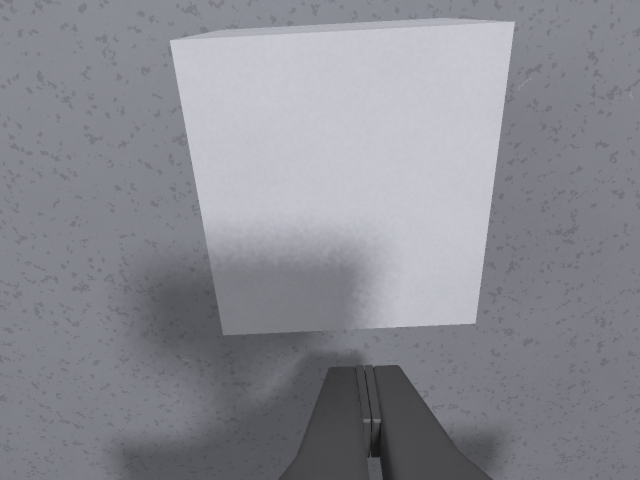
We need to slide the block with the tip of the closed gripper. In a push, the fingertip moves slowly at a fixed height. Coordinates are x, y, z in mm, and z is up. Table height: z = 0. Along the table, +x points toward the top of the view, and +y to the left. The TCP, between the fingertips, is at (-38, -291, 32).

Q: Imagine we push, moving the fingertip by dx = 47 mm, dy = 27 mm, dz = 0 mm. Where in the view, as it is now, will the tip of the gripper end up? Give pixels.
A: (245, 216)

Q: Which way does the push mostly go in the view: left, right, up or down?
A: up

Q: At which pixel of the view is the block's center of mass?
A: (339, 167)

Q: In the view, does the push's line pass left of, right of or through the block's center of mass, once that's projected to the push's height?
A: Left of it

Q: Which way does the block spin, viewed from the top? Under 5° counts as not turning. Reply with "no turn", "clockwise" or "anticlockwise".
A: clockwise

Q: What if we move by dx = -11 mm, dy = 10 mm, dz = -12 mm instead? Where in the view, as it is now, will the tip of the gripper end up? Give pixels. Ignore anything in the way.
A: (323, 380)

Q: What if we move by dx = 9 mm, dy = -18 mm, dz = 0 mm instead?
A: (435, 355)
